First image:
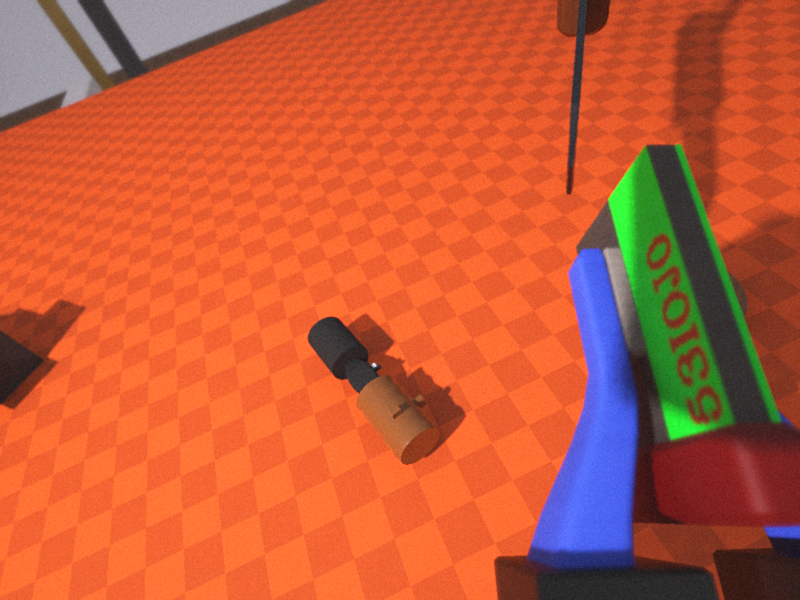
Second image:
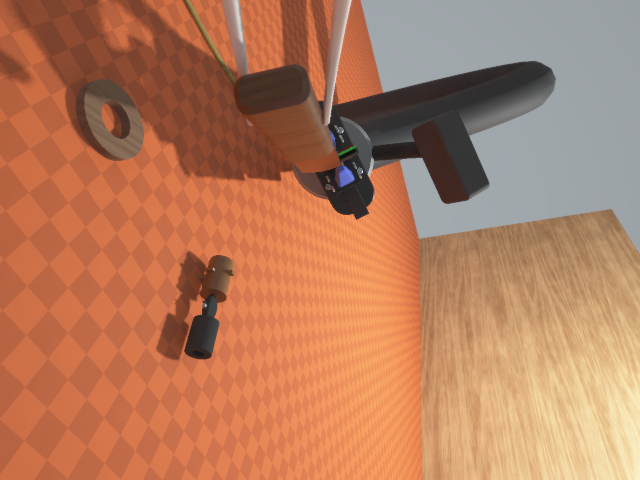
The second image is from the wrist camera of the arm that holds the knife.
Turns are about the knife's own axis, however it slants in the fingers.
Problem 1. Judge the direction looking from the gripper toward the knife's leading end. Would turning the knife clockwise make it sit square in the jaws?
Yes

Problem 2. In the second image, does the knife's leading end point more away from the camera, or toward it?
Away
